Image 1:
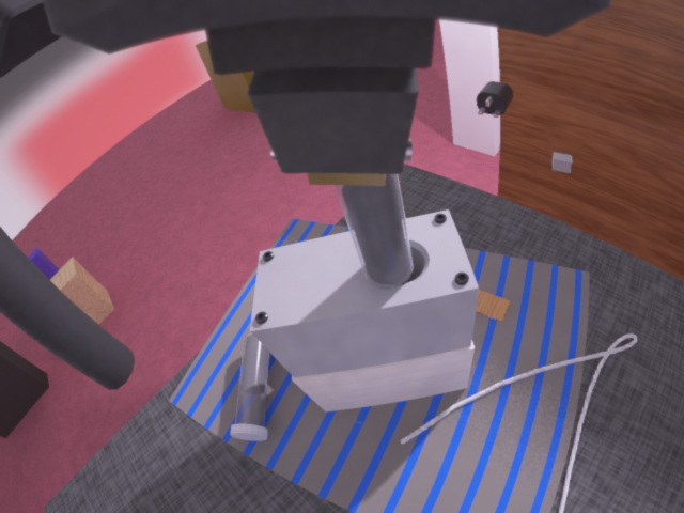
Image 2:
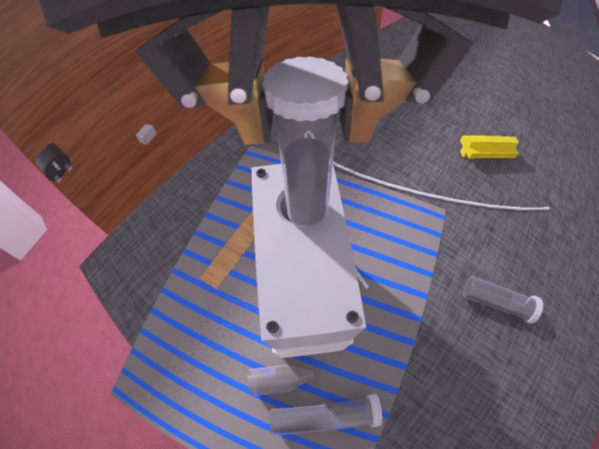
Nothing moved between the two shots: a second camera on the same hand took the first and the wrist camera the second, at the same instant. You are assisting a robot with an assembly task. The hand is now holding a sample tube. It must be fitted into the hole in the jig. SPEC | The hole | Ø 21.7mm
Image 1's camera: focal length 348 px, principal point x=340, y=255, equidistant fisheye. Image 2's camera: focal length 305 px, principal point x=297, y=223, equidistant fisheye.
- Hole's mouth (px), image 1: x=399, y=261
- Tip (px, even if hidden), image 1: x=388, y=269
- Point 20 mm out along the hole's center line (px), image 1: x=393, y=228
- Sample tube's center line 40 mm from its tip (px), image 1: x=370, y=197
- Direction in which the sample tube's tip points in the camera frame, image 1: [0.25, 0.64, 0.72]
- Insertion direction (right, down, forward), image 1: [0.25, 0.64, 0.72]
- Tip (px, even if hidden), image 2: x=307, y=211
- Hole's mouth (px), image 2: x=300, y=203
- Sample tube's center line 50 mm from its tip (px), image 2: x=306, y=145
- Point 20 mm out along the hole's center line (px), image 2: x=298, y=181
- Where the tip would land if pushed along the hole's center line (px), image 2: x=307, y=211
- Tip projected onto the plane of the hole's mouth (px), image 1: x=388, y=269
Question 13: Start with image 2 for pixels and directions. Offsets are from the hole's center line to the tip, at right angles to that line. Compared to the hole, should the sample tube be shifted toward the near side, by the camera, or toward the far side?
Toward the far side, 5.0 mm.
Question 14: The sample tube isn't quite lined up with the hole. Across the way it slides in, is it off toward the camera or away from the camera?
toward
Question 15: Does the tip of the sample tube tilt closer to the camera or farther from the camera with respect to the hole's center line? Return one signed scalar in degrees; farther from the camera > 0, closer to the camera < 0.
0
